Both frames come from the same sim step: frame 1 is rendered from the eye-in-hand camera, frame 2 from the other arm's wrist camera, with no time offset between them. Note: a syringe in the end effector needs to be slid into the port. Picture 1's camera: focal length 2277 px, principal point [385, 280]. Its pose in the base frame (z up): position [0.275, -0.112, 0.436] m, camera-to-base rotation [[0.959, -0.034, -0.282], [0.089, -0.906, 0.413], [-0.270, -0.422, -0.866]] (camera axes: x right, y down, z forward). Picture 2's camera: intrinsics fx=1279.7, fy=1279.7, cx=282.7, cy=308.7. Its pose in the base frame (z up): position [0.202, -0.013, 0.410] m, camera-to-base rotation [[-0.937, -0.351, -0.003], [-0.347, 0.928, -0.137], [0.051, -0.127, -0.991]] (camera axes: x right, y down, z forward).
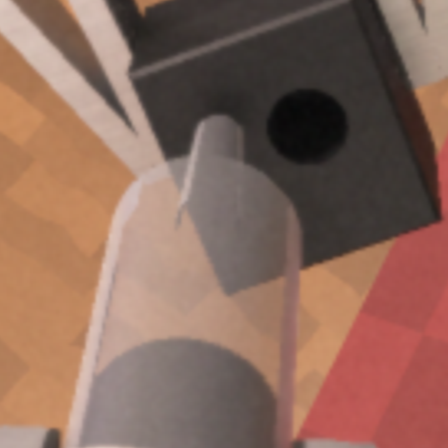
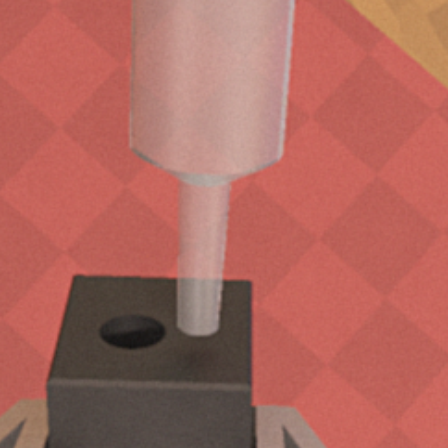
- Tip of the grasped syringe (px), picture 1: [219, 137]
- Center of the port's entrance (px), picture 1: [307, 127]
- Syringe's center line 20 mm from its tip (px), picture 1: [205, 248]
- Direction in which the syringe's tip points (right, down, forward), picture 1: [-0.01, -0.47, 0.88]
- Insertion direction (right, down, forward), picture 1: [-0.01, -0.41, 0.91]
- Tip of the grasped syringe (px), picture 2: [197, 326]
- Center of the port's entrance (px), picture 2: [132, 331]
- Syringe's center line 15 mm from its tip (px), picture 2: [204, 185]
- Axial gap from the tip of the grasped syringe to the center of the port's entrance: 3 mm
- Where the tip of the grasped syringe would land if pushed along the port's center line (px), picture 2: [197, 347]
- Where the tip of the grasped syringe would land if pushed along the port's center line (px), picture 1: [221, 126]
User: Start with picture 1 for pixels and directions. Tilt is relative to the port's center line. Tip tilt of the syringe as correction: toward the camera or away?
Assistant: As correction, the tip should be tilted 4° away from the camera.
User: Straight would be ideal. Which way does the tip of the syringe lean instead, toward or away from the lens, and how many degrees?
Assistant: Toward the lens, 4°
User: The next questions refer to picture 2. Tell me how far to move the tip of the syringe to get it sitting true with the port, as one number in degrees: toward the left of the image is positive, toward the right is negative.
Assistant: -2°
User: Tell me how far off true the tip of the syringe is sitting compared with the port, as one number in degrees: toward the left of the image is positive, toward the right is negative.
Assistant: 2°
